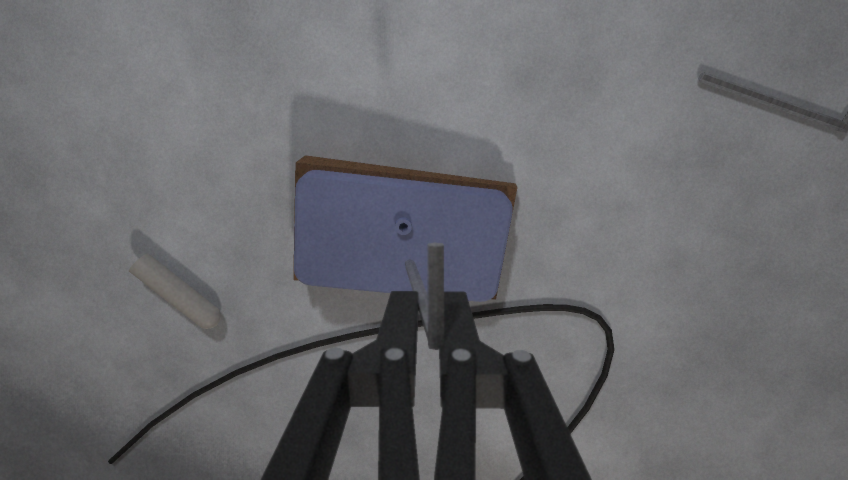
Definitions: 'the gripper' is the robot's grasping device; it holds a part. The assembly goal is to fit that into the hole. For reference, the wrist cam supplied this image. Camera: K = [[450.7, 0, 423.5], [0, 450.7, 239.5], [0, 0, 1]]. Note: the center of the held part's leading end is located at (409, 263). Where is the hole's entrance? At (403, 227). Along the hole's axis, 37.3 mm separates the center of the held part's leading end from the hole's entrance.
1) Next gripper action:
Tilt the part's tail end 6° left and 8° away from the camera, pivoting on its tip. Roll it 6° clockwise, as seen from its tail end. Shift the part 4 mm left and 4 mm towards the camera. Then guide it straight in.

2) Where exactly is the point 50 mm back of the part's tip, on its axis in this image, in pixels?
(424, 305)

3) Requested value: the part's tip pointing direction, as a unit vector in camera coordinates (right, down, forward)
[-0.12, -0.22, 0.97]

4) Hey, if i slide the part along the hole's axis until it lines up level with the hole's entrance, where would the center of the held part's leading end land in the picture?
(410, 234)

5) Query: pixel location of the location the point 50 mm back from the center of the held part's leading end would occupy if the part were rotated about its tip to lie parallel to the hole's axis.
(407, 324)
